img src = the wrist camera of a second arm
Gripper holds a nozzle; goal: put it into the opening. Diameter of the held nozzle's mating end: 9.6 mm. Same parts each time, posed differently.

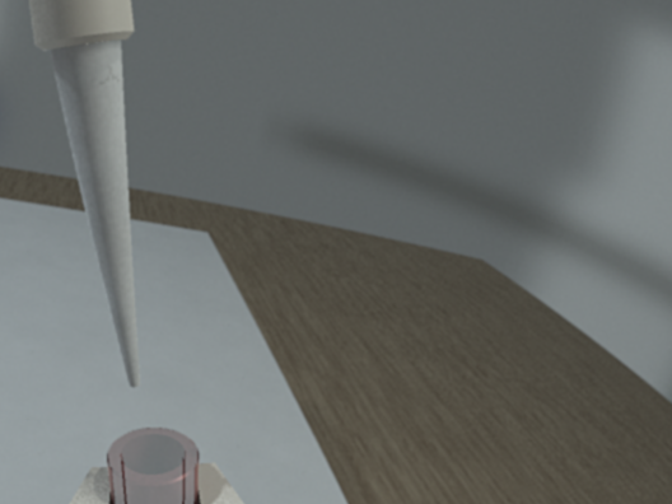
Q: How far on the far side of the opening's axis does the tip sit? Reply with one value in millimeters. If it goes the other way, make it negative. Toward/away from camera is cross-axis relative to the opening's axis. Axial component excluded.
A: -0.7
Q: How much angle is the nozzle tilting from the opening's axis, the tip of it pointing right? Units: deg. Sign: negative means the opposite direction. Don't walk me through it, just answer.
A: 5
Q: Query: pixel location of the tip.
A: (134, 383)

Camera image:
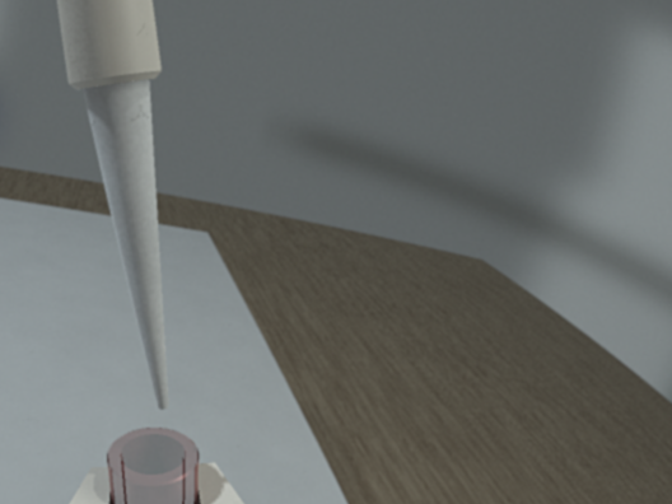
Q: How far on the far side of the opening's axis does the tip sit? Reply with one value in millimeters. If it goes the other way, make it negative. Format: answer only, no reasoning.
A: 0.4
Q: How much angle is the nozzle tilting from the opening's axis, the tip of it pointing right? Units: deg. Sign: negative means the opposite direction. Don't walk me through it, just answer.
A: 6
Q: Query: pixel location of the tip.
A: (163, 406)

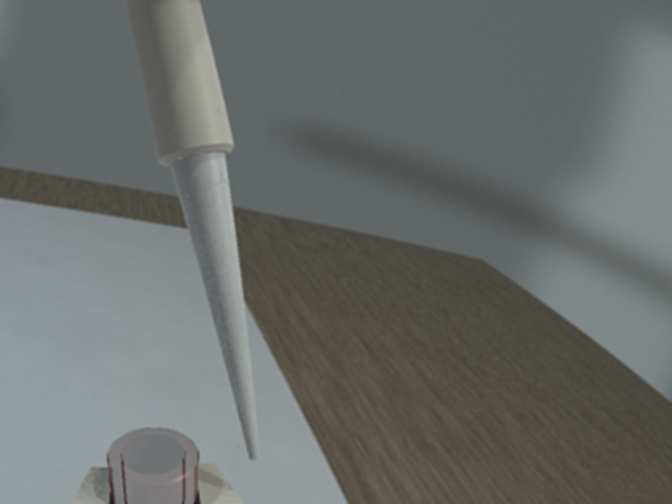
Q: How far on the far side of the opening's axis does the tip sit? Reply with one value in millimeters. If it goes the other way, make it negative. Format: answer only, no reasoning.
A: -1.3
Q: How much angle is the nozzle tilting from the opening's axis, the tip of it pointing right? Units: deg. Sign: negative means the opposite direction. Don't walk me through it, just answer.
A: 12
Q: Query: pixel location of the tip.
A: (254, 458)
